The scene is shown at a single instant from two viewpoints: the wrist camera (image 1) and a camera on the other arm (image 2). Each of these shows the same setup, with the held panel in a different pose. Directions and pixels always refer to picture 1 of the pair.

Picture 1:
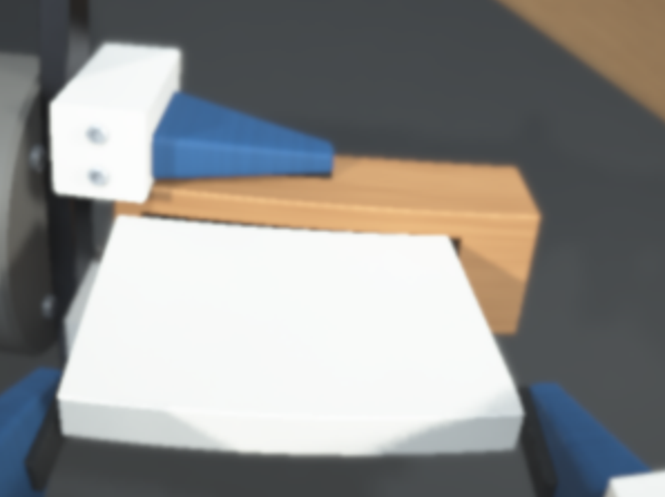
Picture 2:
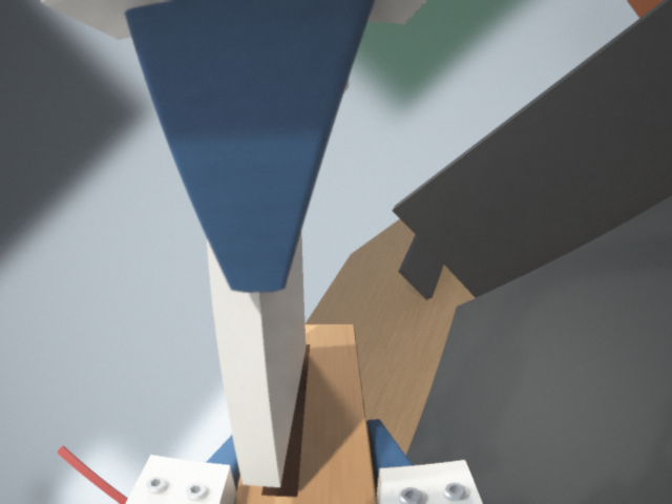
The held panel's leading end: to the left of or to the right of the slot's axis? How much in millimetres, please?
2.9 mm left
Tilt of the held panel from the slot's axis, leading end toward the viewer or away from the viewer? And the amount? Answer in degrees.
1° away
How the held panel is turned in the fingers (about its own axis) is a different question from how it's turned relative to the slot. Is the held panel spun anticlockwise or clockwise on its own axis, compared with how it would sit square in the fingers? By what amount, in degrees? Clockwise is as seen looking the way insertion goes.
5° clockwise
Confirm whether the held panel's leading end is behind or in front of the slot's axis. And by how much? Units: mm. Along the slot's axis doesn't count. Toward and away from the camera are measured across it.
1.6 mm in front
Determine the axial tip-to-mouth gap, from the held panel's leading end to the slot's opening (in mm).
3.8

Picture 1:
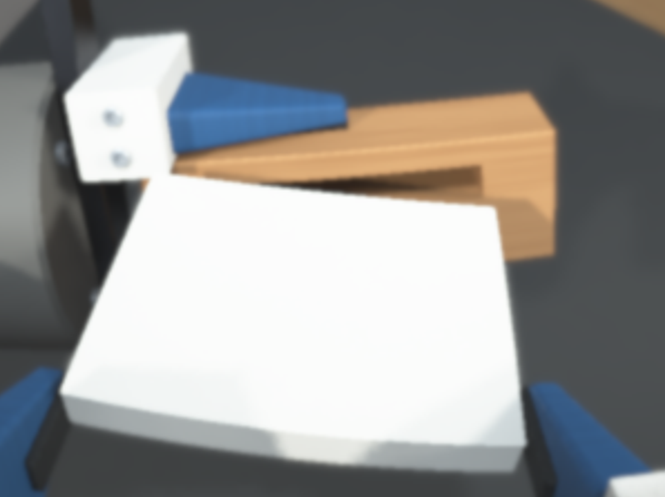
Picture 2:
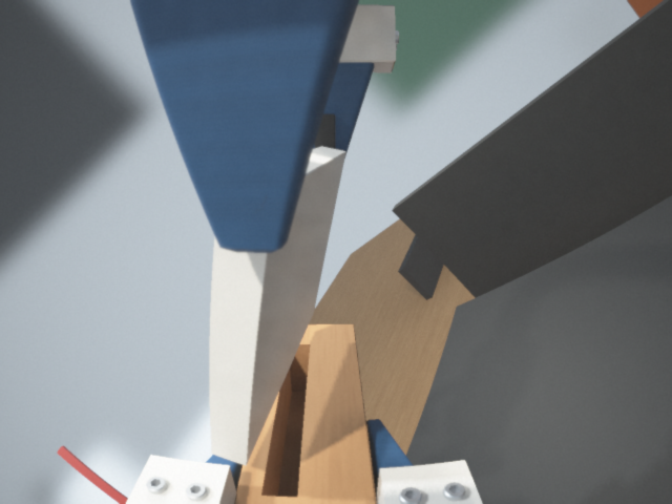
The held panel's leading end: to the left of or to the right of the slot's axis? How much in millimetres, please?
0.6 mm left
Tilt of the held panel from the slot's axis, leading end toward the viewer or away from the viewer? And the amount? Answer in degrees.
12° toward
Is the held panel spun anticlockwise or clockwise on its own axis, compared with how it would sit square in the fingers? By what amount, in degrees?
3° clockwise
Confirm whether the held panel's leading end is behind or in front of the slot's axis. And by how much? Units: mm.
3.3 mm in front
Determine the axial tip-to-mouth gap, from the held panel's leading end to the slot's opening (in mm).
11.5

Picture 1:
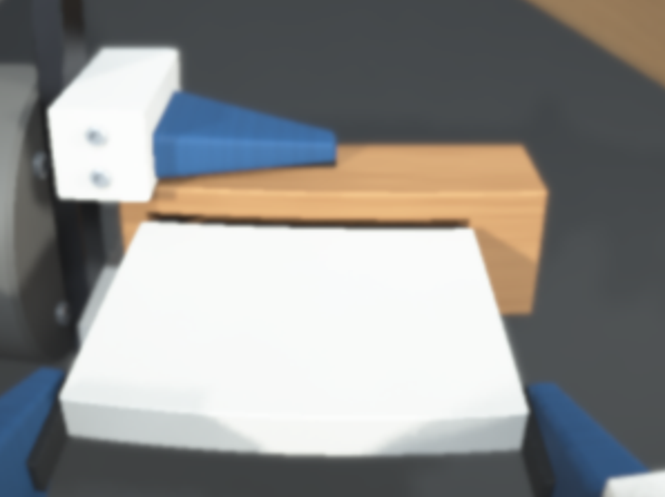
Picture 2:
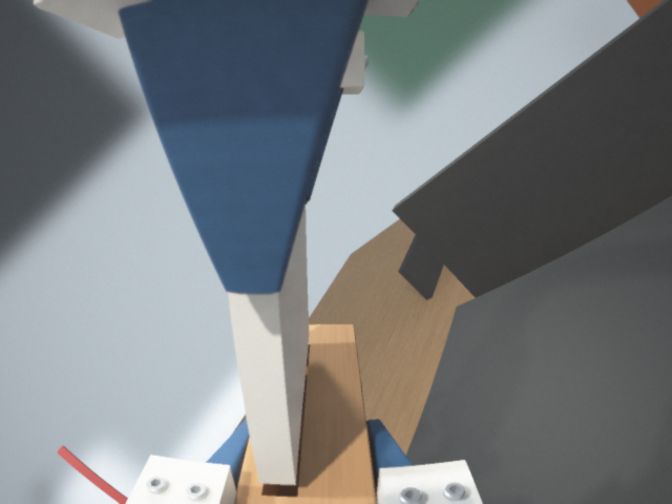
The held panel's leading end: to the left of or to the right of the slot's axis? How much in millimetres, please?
0.0 mm
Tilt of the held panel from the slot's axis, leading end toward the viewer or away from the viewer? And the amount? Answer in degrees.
0°
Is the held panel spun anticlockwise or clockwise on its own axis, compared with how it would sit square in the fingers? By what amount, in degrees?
0°
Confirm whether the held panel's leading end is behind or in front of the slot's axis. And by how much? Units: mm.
0.0 mm
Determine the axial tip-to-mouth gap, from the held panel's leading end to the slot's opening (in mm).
3.9

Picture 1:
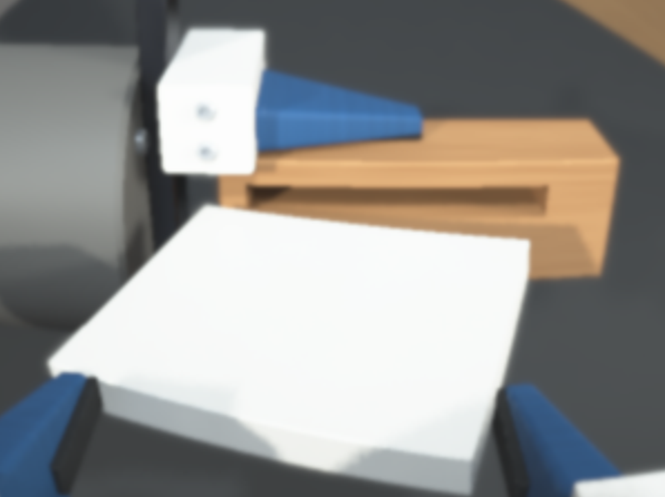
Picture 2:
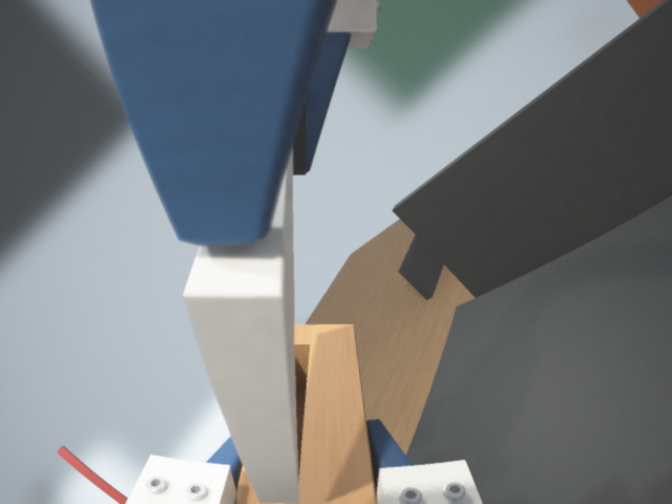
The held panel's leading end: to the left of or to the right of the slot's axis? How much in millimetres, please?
8.1 mm left
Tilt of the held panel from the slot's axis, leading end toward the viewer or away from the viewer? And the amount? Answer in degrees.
1° toward
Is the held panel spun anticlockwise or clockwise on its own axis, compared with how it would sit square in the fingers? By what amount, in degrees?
5° anticlockwise
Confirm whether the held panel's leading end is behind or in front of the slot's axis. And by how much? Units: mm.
1.8 mm in front
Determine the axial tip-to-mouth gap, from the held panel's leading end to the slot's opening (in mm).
16.5

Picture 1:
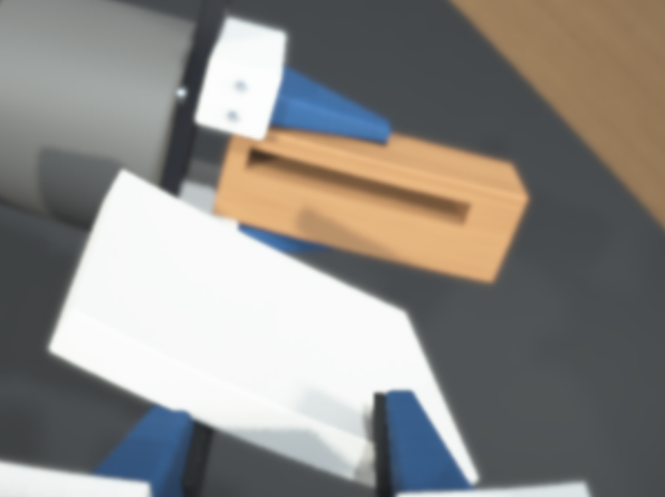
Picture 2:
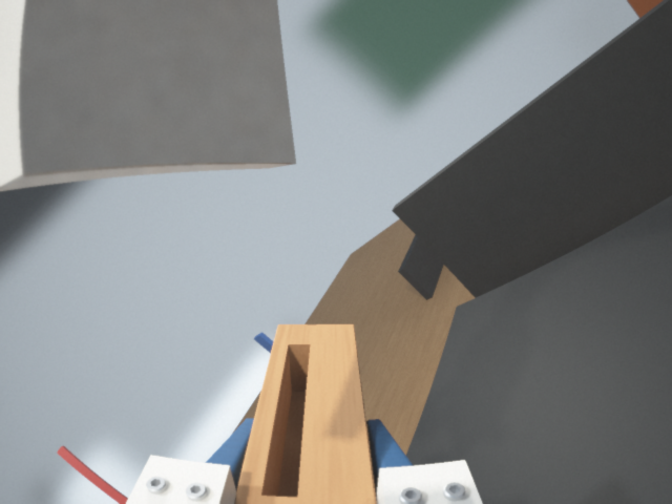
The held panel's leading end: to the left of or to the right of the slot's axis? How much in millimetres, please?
20.6 mm left
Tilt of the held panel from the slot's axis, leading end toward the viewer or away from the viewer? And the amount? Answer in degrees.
5° away
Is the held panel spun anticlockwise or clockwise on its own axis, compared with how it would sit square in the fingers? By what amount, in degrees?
31° clockwise
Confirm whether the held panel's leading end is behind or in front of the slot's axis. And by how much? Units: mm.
13.4 mm in front
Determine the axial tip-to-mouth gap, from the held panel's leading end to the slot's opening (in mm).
60.6
